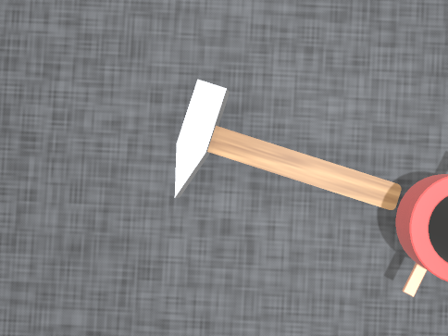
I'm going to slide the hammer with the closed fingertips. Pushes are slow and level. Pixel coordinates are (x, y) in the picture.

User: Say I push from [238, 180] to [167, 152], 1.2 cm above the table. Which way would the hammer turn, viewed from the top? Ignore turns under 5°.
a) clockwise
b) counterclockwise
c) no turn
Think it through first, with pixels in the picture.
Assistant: In the picture, it goes mostly left.
The center of mass is at [209, 134].
The push's line passes below the center of mass.
Pushing left, below the center of mass, turns it clockwise.
Answer: a
